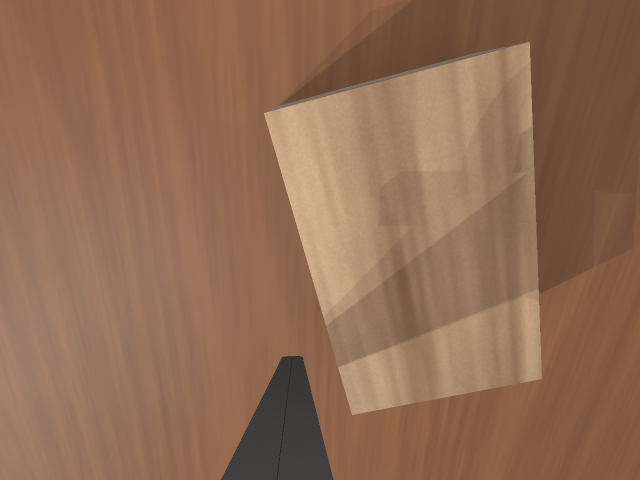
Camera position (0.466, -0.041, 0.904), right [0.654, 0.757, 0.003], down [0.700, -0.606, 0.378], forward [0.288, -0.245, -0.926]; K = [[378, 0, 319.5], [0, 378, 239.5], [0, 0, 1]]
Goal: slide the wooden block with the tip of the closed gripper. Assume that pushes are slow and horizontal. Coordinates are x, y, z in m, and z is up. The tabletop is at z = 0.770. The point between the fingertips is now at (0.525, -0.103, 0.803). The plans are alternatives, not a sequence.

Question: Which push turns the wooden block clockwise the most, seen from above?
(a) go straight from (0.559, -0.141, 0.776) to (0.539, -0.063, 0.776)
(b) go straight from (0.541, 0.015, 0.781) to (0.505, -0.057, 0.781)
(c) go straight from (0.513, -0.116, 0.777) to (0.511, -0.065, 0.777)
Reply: (c)

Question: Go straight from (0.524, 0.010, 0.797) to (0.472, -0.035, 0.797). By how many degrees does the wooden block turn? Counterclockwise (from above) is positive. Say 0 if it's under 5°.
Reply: 35

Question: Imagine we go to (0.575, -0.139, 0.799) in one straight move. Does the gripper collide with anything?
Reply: No.

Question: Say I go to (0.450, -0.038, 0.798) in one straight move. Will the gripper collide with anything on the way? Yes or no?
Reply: Yes
